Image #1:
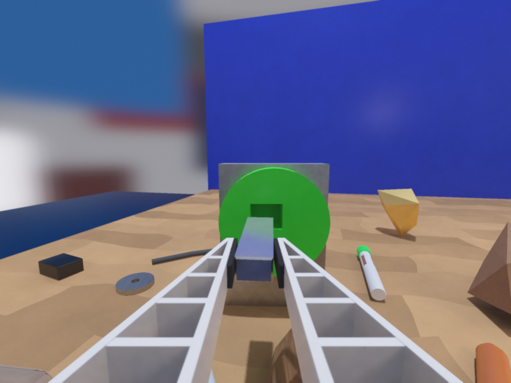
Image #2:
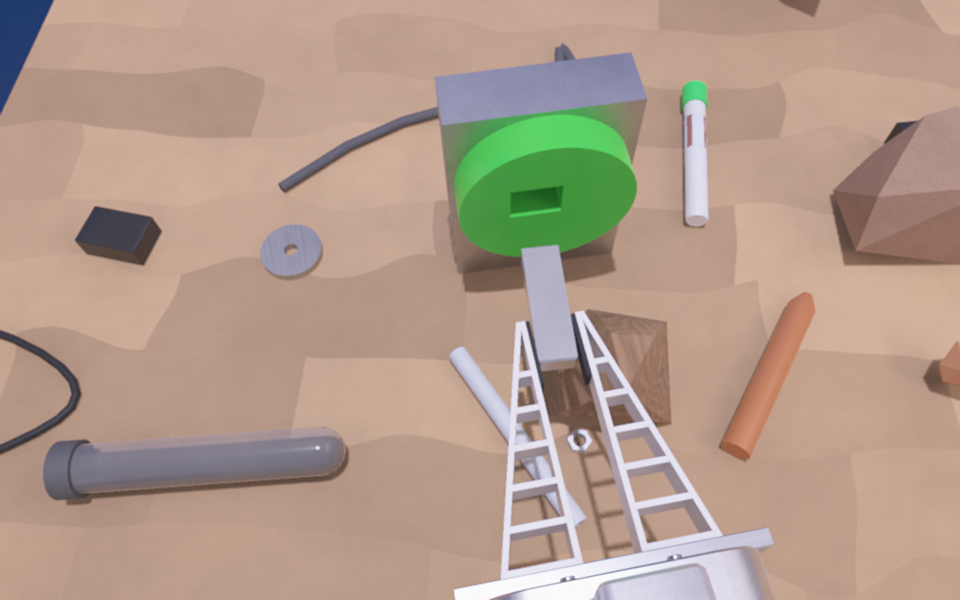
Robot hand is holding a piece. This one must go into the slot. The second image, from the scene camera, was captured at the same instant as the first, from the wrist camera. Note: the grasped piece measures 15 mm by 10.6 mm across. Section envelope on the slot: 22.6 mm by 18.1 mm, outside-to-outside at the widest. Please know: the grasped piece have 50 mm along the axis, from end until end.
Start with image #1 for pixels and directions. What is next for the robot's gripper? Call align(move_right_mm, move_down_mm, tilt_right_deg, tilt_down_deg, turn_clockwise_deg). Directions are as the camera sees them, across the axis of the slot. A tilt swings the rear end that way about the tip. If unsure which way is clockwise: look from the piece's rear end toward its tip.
align(3.7, 1.3, 2, -3, 0)
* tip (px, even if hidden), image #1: (260, 225)
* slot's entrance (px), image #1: (266, 216)
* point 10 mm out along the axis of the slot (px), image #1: (266, 220)
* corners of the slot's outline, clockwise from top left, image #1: (250, 203), (282, 204), (282, 229), (250, 228)
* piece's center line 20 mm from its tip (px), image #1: (258, 239)
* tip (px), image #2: (538, 251)
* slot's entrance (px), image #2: (536, 201)
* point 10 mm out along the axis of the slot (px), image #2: (540, 220)
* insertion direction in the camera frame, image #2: [-0.14, -0.86, 0.49]
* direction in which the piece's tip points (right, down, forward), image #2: [-0.11, -0.89, 0.43]
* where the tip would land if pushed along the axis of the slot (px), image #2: (528, 201)
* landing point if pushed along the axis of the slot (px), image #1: (261, 214)
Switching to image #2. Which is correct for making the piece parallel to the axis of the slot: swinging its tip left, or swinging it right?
left
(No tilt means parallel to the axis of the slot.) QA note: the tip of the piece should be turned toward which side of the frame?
Left
